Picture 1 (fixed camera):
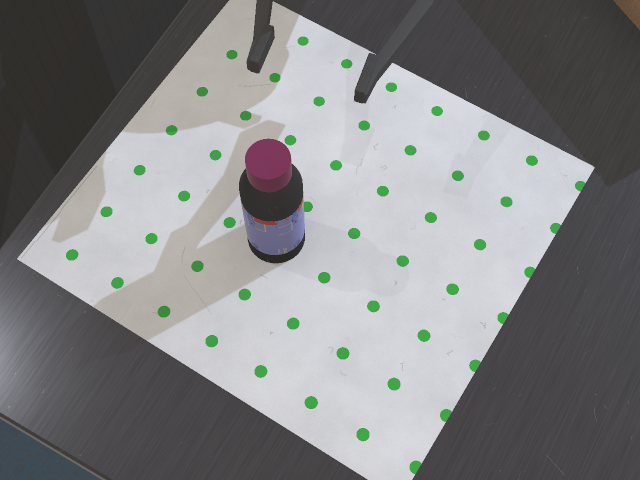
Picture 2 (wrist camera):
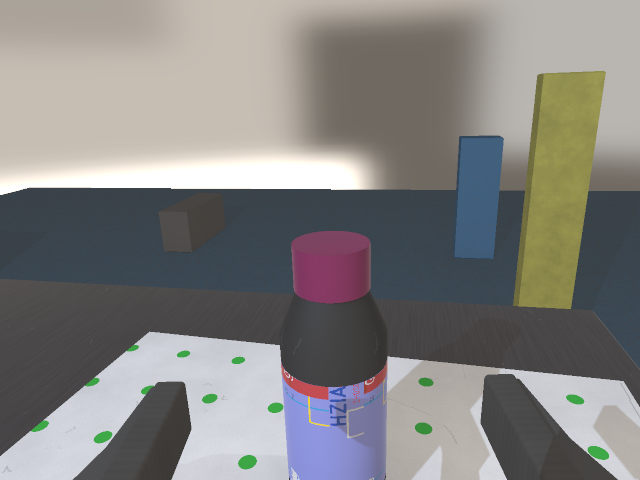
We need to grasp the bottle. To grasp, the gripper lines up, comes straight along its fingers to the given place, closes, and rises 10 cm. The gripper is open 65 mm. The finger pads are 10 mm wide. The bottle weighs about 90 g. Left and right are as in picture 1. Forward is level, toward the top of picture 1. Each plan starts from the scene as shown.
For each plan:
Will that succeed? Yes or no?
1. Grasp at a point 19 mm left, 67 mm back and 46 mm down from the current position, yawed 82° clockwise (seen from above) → Yes
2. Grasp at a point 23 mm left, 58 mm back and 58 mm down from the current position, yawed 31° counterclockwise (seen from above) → Yes
